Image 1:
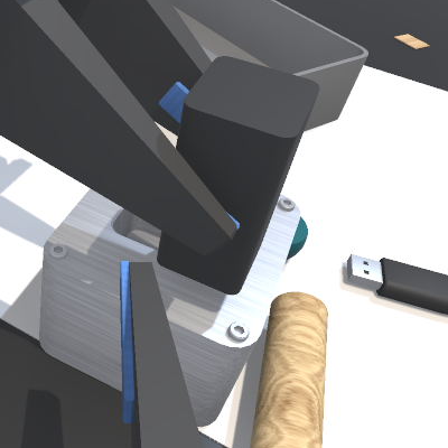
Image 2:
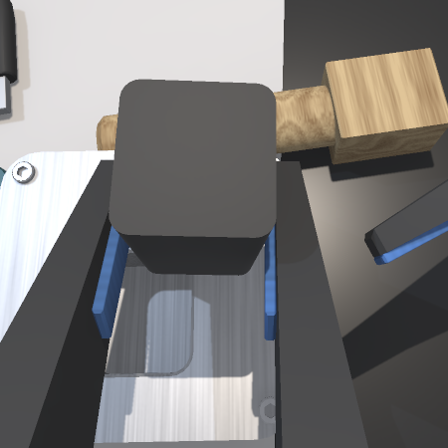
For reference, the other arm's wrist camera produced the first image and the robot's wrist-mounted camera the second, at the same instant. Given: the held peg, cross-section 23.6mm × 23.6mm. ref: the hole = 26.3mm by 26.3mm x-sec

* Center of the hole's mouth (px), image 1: (163, 219)
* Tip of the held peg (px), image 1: (209, 250)
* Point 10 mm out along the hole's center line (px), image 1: (169, 195)
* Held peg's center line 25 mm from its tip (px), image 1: (228, 183)
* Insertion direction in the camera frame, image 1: [-0.10, 0.73, 0.68]
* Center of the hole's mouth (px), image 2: (133, 310)
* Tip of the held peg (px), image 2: (200, 220)
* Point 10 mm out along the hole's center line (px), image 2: (124, 306)
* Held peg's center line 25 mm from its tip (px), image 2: (198, 194)
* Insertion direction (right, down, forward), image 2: [0.01, 0.38, 0.92]
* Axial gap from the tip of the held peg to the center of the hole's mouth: 10.1 mm
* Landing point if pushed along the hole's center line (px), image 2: (204, 229)
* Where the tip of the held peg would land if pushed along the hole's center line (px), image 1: (201, 274)

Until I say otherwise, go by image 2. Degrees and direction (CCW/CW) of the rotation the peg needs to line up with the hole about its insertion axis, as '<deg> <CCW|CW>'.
2 CCW

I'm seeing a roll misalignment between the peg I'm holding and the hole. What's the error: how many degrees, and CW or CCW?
2° CW

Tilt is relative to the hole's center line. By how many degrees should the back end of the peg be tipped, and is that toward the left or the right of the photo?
4°, toward the left.

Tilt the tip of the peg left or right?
Right

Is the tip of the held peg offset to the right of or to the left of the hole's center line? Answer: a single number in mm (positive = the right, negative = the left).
+15.6

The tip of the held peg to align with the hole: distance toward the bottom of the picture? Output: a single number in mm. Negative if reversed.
+18.4

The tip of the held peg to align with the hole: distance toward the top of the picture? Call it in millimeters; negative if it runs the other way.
-18.4

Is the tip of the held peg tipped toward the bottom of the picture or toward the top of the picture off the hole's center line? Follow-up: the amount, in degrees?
2 deg up

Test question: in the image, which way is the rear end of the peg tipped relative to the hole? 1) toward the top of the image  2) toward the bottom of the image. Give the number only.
2

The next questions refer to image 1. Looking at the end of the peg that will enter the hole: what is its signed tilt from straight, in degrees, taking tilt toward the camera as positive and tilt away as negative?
-4°

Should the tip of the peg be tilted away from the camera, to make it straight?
No

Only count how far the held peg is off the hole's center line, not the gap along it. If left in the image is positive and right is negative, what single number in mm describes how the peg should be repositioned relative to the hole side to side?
+15.5 mm

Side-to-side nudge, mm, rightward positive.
-15.5 mm

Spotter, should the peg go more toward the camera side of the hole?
No

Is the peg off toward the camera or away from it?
toward
